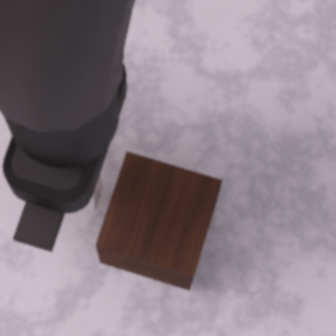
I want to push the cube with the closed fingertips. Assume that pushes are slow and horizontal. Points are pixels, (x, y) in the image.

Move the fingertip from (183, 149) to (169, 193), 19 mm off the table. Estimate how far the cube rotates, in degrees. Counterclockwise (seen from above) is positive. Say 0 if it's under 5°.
0

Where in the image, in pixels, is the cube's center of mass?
(159, 223)

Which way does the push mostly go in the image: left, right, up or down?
down
